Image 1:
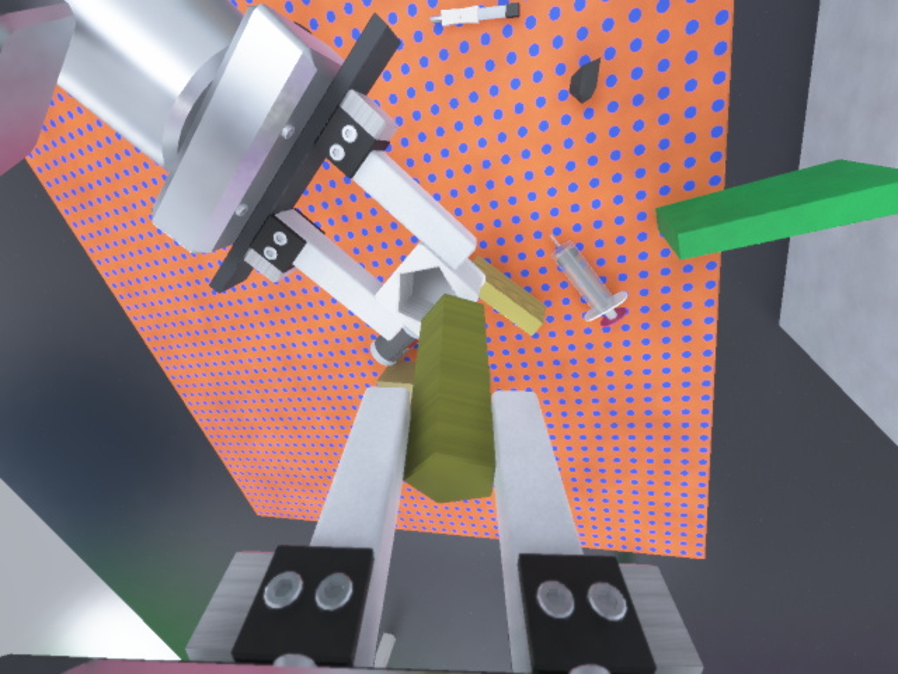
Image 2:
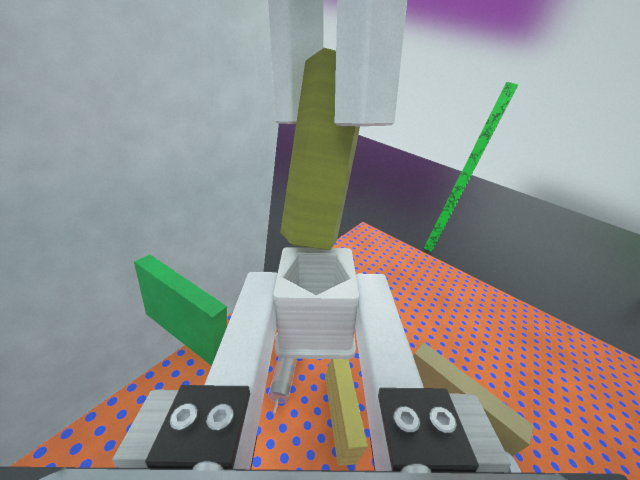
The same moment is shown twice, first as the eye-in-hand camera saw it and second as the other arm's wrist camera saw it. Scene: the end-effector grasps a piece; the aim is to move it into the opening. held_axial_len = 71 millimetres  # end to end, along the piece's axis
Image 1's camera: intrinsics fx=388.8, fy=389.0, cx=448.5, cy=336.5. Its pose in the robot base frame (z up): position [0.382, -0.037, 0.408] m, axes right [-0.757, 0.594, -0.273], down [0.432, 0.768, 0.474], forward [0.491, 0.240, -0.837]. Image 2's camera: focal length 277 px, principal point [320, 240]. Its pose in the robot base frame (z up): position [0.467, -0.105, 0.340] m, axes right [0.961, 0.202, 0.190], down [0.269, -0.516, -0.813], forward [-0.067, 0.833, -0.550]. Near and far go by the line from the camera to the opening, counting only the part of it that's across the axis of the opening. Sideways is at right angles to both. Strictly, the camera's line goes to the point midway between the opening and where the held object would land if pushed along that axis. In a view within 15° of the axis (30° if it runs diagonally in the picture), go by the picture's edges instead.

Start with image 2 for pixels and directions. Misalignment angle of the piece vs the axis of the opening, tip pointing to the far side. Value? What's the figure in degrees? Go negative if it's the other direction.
-16

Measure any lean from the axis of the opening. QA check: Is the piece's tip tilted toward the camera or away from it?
The tip is tilted 16° toward the camera.

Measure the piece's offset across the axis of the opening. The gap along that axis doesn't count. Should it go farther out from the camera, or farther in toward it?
Farther in toward the camera, 14.6 mm.

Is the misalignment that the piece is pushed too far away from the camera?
Yes

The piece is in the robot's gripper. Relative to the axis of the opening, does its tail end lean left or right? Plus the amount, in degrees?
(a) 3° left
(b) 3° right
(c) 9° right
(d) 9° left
c
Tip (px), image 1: [455, 319]
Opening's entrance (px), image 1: [425, 297]
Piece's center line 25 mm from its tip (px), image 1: [454, 362]
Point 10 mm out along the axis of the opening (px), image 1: [420, 305]
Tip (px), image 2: [309, 240]
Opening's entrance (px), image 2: [316, 269]
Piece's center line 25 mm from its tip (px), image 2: [319, 184]
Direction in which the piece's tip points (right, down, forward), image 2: [-0.18, 0.95, 0.26]
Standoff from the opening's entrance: 5.1 mm
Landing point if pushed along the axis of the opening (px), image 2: [309, 250]
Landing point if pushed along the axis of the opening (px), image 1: [456, 315]
